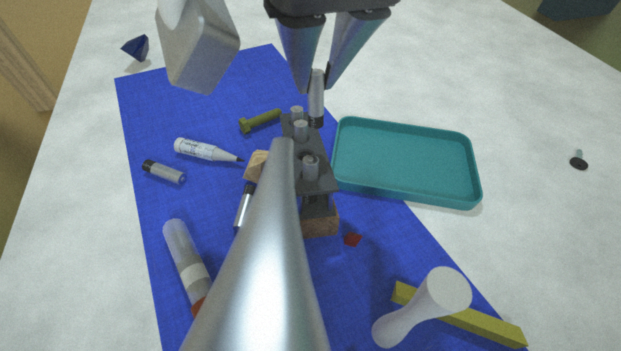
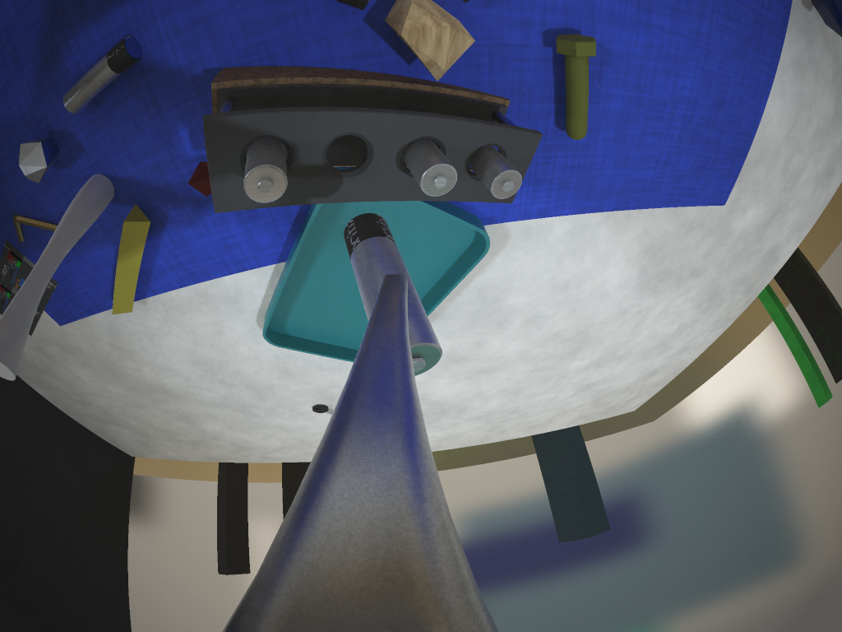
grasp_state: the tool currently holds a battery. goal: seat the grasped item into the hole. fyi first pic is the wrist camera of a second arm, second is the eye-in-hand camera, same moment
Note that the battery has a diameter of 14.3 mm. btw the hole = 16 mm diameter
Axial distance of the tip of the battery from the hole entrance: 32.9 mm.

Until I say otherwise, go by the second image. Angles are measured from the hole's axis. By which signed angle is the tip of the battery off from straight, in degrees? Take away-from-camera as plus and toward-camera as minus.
+2°
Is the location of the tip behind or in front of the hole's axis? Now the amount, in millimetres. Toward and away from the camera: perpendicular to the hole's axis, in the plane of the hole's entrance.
behind, 10 mm
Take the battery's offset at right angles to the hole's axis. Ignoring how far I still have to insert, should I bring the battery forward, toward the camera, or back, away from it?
I should bring it forward.
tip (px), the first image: (315, 124)
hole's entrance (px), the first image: (305, 154)
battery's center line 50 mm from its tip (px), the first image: (315, 71)
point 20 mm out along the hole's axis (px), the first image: (305, 138)
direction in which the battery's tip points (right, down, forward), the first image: [0.04, 0.73, 0.68]
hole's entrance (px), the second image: (348, 156)
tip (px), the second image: (365, 231)
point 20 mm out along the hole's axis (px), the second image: (358, 183)
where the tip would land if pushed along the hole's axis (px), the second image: (347, 178)
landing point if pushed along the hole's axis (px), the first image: (315, 153)
